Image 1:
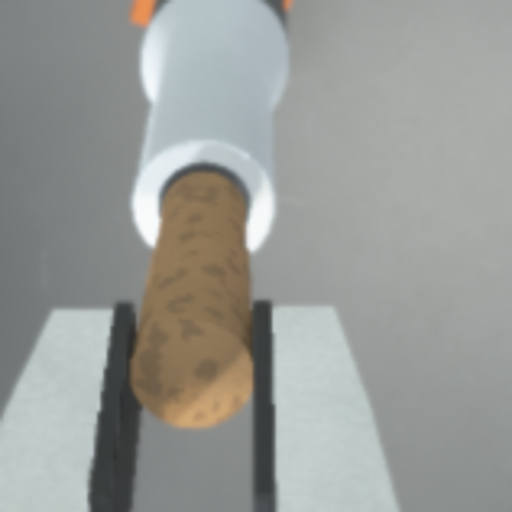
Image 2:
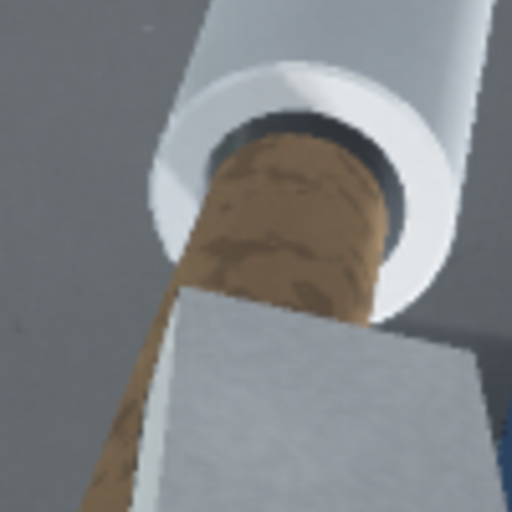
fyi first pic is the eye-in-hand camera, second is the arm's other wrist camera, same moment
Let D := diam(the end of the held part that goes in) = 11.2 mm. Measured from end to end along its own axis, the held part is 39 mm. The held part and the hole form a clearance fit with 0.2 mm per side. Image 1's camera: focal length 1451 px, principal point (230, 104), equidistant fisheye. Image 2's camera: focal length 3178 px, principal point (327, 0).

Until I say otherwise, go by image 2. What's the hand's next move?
It's lined up and straight, so push it straight in.
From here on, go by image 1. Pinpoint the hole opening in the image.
(204, 206)
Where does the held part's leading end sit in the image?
(204, 210)
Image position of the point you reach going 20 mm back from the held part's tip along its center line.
(198, 285)
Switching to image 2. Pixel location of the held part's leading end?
(295, 215)
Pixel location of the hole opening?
(301, 204)
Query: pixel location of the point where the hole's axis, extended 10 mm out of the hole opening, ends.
(277, 294)
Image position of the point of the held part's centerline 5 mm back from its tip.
(283, 260)
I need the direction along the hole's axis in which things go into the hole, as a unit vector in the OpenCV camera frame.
[0.12, -0.41, 0.90]
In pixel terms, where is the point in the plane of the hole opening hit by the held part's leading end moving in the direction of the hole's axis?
(299, 202)
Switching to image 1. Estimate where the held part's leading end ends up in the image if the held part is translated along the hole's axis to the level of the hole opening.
(204, 205)
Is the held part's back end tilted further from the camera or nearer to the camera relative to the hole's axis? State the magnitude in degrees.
0 degrees
